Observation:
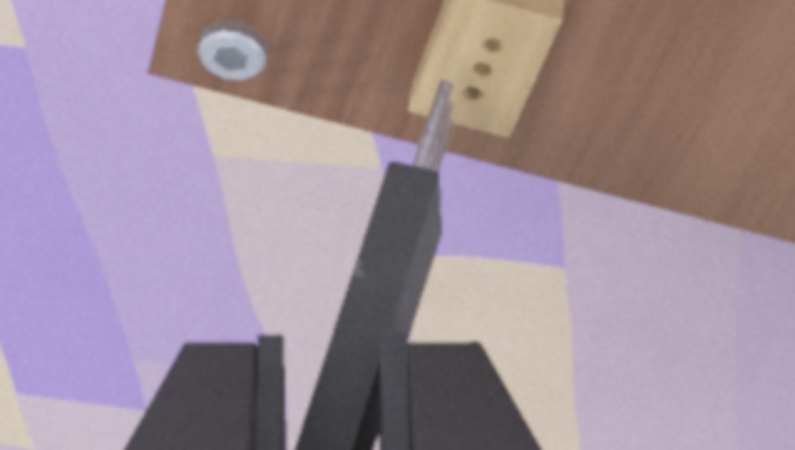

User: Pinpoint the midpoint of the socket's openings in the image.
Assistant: [482, 70]

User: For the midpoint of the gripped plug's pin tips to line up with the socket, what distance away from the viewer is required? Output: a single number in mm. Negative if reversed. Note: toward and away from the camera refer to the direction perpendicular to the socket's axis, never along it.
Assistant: -1.8

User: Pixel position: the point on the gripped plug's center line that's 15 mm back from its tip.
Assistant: [385, 292]

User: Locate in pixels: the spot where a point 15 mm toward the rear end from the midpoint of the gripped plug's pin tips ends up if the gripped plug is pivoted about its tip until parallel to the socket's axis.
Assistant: [420, 272]

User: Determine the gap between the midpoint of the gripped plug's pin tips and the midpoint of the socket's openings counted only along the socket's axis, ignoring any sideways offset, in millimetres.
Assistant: 1.7 mm

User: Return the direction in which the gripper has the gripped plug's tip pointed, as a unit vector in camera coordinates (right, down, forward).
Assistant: [0.29, -0.89, 0.34]

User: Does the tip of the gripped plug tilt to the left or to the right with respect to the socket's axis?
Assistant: Right

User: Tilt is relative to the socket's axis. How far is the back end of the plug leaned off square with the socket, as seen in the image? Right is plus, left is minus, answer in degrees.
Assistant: -8°

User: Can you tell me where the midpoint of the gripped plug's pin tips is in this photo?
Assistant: [446, 103]

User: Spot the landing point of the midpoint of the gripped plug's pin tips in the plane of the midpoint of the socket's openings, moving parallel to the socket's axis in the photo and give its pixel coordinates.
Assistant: [449, 84]

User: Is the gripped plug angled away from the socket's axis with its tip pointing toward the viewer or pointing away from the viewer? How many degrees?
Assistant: Toward, 13°

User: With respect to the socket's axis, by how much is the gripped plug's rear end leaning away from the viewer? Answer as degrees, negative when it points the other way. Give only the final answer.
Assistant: 13

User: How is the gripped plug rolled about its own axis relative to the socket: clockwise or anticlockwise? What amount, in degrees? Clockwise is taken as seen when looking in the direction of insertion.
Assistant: Anticlockwise, 14°

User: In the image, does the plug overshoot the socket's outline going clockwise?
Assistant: No.
